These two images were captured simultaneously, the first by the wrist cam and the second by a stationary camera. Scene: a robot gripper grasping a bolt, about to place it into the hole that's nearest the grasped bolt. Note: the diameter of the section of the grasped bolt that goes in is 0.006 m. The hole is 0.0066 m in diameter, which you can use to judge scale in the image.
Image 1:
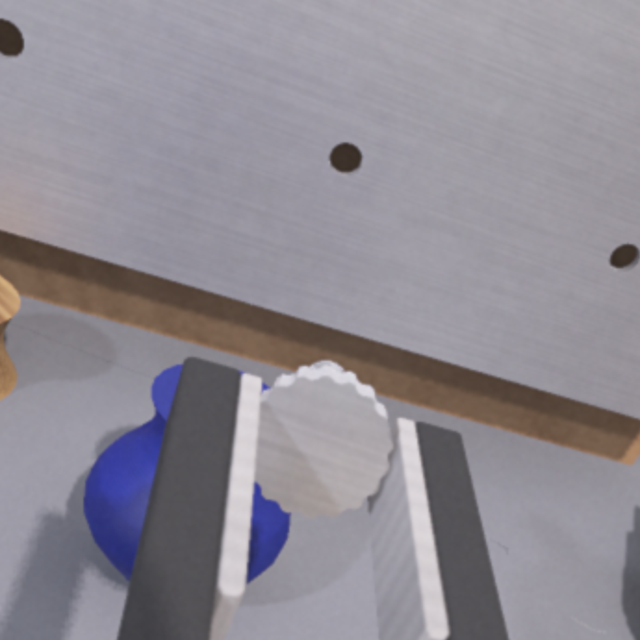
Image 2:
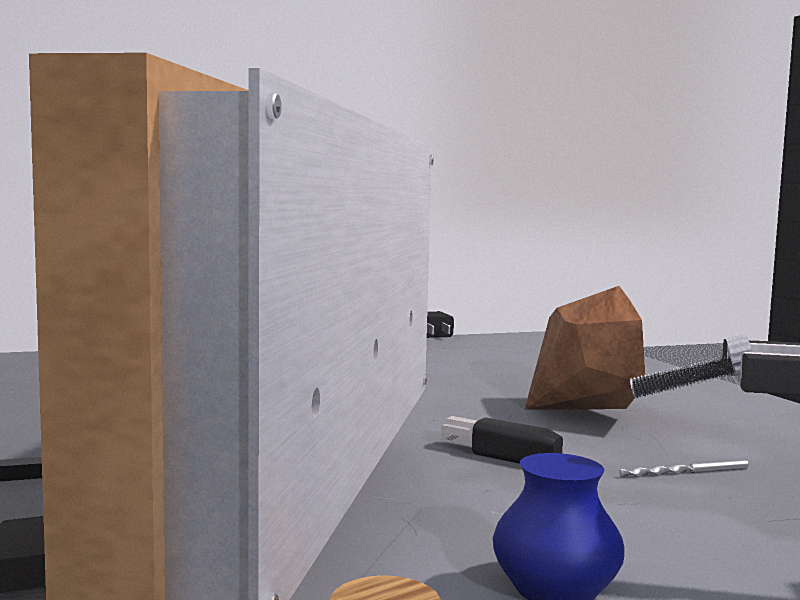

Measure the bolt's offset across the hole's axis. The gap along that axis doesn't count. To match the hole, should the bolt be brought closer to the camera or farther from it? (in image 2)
Farther
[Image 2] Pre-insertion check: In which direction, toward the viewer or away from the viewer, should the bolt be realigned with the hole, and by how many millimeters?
Away from the viewer, 1.9 mm
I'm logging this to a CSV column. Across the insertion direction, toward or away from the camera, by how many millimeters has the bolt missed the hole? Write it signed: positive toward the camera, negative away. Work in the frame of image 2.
1.9
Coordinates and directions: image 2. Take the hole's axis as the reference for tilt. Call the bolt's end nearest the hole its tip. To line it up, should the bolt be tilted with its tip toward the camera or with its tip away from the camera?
Tilt it 13.0° with its tip toward the camera.
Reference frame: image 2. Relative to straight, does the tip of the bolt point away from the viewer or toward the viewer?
away
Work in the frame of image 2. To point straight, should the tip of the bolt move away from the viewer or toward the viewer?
toward
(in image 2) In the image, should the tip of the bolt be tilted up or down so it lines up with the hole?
up
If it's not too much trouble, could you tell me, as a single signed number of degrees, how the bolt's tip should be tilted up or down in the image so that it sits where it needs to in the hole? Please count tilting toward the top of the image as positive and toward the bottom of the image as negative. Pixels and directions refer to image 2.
+17.3°
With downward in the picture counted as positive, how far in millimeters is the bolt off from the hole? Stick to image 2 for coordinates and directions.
+6.6 mm
